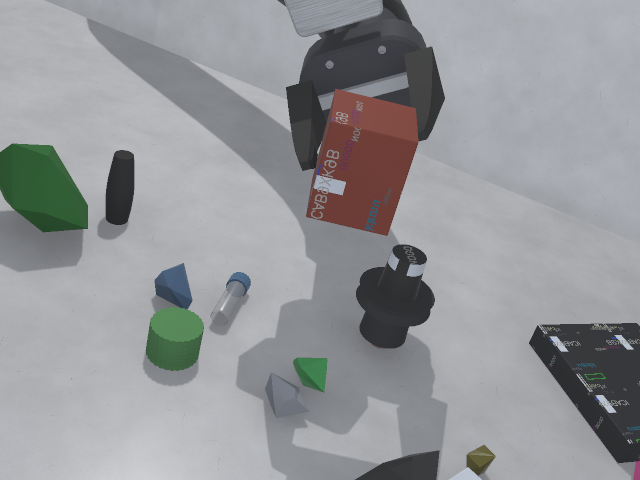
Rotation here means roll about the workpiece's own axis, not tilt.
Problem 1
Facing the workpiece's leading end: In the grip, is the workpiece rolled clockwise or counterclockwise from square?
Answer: clockwise
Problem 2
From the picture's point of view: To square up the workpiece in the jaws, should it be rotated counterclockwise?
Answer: yes
